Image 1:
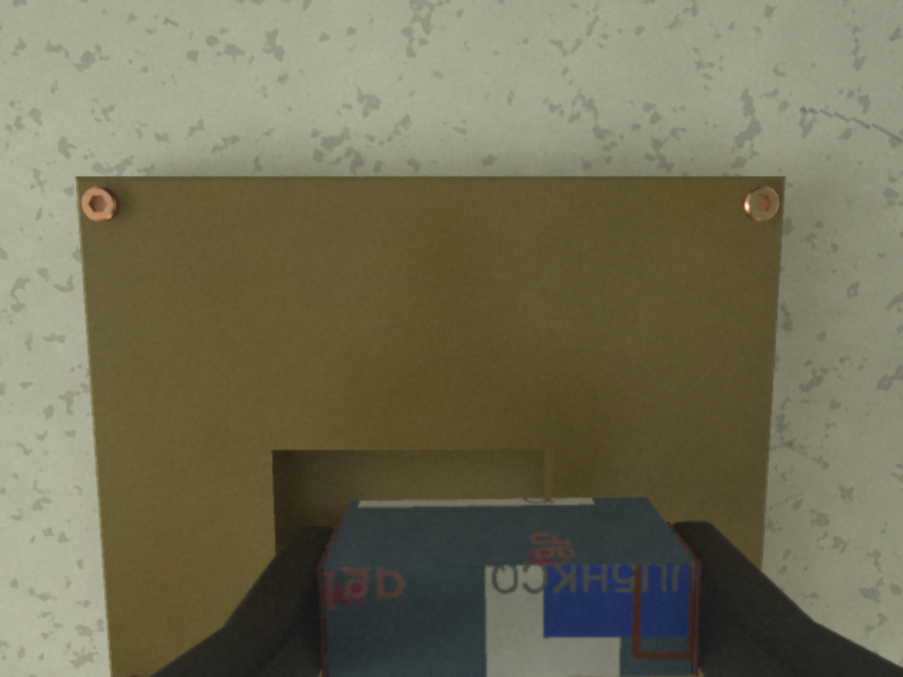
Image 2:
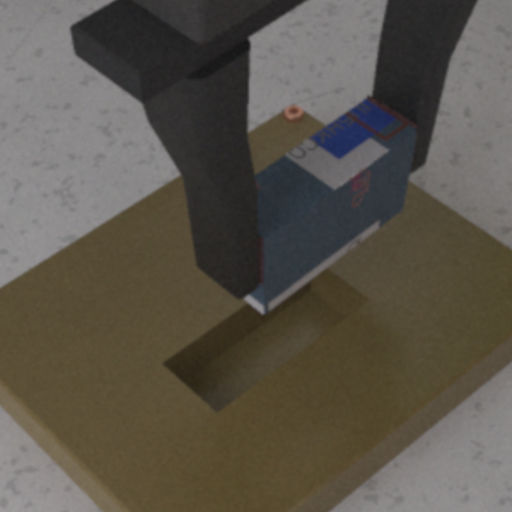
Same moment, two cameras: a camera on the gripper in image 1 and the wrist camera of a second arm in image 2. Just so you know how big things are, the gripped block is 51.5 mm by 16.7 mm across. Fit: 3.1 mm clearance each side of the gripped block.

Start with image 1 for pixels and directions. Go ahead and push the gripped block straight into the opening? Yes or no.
No. Move the gripped block 16.1 mm left. Then guide it straight in.
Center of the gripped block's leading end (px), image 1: (498, 544)
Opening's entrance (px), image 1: (413, 503)
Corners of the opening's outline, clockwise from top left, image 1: (271, 450), (553, 449), (551, 555), (275, 556)
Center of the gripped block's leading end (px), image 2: (312, 244)
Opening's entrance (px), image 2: (267, 331)
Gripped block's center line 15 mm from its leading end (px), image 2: (315, 199)
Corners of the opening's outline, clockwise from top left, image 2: (161, 363), (313, 257), (370, 299), (217, 413)
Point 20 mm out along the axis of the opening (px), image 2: (268, 278)
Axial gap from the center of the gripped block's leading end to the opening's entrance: 20.7 mm
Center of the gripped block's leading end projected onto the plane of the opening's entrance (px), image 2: (308, 300)
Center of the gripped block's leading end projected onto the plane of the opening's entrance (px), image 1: (491, 502)
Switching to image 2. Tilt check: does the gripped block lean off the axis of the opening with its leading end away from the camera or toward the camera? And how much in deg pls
1° away
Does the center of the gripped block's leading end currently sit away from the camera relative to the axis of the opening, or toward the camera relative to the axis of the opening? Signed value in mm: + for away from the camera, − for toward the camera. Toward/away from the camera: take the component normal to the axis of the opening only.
11.7
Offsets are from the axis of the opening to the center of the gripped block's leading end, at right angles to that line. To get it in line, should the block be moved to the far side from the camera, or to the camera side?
To the camera side, 11.7 mm.
